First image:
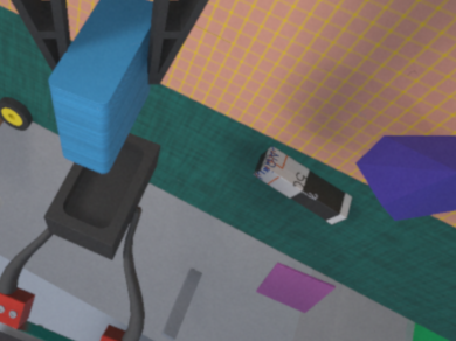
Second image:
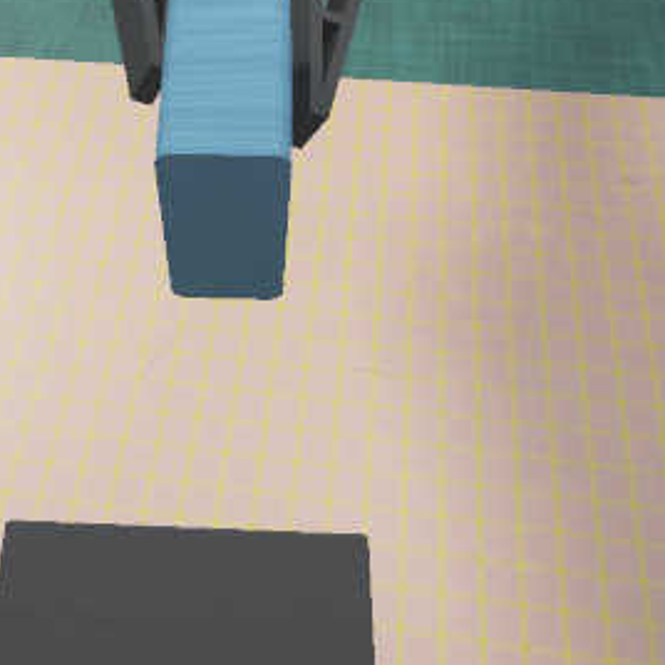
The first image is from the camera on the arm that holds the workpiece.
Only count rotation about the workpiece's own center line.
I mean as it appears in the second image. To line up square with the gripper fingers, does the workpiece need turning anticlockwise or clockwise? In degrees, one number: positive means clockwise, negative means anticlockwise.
+25
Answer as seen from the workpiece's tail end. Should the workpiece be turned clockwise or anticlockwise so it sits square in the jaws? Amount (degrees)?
25° anticlockwise
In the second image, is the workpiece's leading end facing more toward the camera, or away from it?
toward
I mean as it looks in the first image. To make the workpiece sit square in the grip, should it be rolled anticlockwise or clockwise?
anticlockwise
